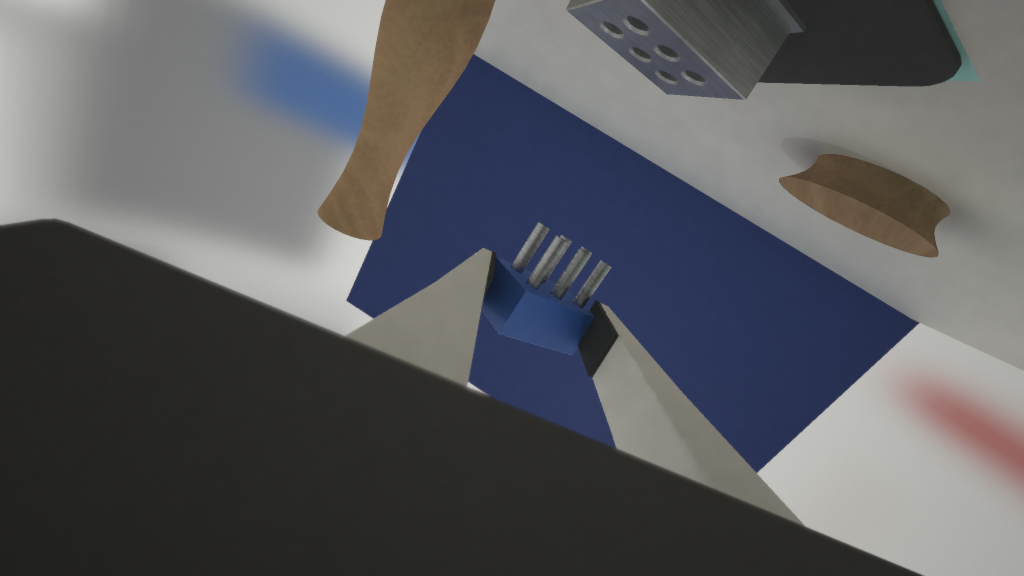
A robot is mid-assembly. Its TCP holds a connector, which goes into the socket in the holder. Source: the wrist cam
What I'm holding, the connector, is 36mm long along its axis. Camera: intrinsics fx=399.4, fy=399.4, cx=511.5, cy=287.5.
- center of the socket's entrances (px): x=652, y=54
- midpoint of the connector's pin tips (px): x=575, y=244
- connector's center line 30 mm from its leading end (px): x=530, y=312
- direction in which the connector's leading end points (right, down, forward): [0.52, -0.82, -0.24]
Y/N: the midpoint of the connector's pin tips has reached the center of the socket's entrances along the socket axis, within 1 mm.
no
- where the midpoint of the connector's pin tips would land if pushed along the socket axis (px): x=671, y=83
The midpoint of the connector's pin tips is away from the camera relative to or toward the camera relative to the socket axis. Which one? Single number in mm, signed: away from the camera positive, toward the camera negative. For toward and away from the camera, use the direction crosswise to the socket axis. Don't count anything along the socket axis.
14.0
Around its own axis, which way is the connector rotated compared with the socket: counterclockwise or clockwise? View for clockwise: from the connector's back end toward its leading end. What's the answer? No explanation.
clockwise
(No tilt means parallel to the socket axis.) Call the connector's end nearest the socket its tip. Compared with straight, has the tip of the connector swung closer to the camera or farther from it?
farther
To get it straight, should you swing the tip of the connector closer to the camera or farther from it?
closer
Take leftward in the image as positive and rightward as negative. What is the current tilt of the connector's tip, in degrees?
-3°
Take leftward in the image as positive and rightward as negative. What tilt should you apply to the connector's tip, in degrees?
3°
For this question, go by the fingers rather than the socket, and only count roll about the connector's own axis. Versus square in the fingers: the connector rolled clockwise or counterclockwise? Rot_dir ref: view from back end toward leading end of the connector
clockwise
